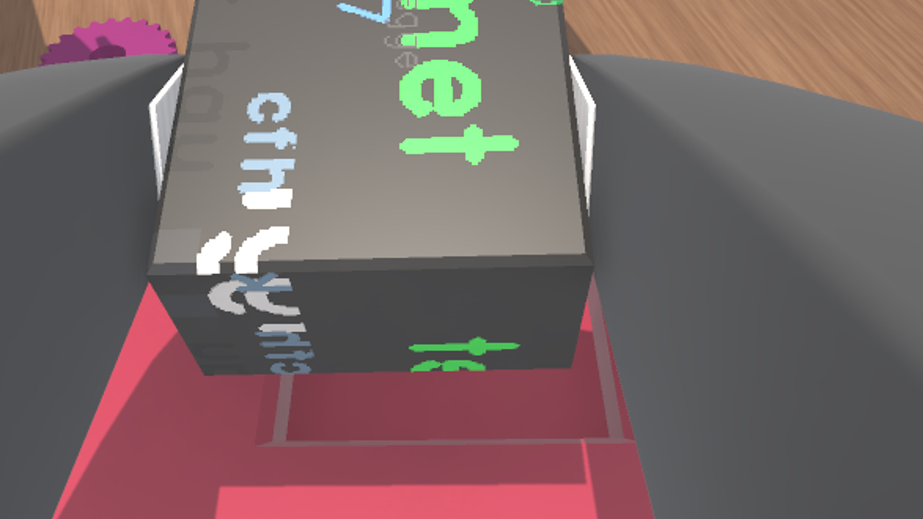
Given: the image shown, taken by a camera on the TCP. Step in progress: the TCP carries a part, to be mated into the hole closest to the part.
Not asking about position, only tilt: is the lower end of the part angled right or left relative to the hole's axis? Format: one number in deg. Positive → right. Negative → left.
1.4
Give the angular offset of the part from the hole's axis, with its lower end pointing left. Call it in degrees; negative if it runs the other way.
-1.4
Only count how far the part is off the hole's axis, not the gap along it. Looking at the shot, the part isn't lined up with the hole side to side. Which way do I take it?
Right
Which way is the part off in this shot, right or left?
It's off to the left.
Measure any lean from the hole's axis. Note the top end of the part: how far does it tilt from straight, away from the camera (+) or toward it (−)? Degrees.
-13.5°
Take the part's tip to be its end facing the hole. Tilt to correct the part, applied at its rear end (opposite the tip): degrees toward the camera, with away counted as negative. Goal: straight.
-13.5°
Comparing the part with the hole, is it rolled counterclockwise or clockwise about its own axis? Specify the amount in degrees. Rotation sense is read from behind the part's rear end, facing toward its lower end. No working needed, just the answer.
0.0 deg
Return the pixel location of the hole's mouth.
[445, 293]
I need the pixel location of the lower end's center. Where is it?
[390, 216]
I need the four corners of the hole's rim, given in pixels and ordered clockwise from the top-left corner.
[304, 186], [582, 182], [625, 430], [270, 433]
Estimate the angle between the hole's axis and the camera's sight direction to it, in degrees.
39.6 deg
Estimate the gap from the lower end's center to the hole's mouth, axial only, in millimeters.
19.8 mm
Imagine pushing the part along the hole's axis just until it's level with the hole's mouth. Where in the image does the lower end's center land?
[395, 305]
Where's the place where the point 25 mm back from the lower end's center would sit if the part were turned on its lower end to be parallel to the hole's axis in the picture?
[381, 77]
